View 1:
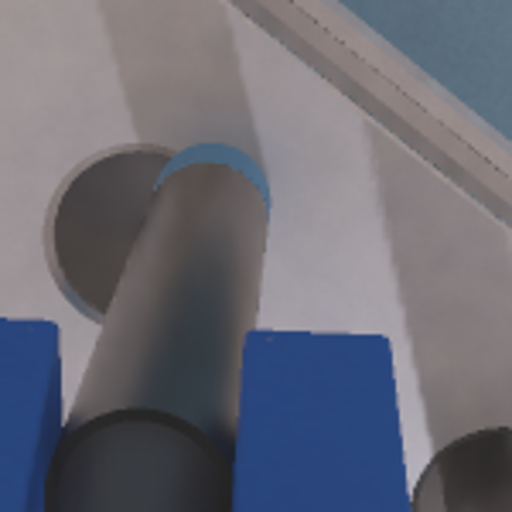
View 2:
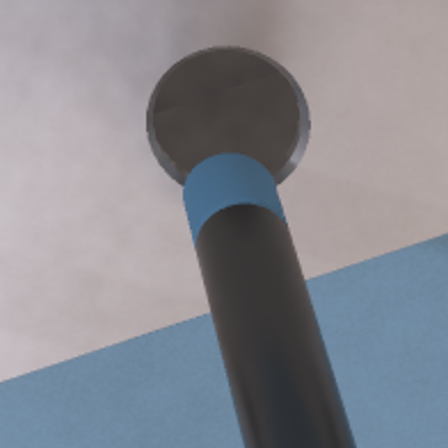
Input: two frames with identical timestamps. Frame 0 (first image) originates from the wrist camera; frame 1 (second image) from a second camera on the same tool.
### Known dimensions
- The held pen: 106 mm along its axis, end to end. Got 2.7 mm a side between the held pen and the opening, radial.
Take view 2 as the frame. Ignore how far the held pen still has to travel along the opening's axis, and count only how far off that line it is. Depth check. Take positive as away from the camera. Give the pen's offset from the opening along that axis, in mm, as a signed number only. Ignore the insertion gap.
+7
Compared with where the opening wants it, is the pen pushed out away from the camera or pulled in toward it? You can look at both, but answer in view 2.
Pushed out
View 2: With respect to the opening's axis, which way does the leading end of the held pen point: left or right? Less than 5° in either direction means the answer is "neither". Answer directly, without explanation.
neither
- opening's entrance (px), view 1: (141, 240)
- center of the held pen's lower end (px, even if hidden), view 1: (213, 198)
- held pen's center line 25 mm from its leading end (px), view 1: (198, 259)
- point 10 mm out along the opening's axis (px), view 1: (132, 265)
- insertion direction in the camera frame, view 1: [-0.04, -0.32, 0.95]
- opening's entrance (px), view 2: (229, 126)
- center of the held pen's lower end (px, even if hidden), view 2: (229, 191)
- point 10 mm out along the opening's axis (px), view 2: (244, 178)
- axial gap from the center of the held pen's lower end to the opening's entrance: 0 mm
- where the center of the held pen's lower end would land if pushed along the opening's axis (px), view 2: (228, 190)
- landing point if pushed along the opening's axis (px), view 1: (213, 198)
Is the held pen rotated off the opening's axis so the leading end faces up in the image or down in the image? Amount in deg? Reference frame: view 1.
0°
